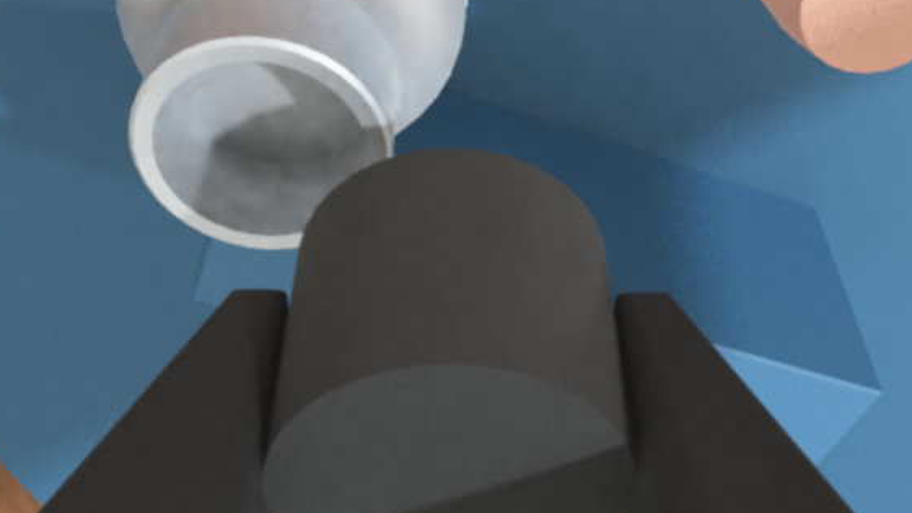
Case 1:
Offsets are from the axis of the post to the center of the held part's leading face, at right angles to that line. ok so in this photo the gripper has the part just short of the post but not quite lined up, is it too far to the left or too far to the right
too far to the right

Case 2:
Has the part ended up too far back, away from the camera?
Yes

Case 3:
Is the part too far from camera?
Yes

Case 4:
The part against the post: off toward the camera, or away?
away
